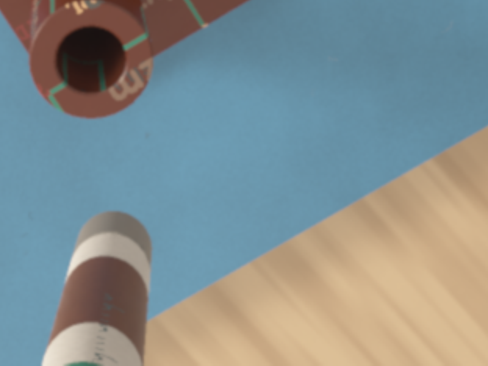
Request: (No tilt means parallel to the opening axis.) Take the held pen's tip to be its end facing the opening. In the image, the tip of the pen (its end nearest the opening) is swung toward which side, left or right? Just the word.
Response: right

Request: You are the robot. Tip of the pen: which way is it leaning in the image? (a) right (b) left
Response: a

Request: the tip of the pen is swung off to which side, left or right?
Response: right

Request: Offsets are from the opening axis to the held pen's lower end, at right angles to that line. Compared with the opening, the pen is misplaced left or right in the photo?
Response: Right

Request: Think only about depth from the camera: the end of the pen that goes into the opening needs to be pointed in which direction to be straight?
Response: Toward the camera

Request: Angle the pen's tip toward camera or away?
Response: toward

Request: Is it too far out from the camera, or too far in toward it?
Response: Too far out from the camera, 1.5 mm.

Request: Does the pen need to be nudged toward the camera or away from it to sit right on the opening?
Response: Toward it
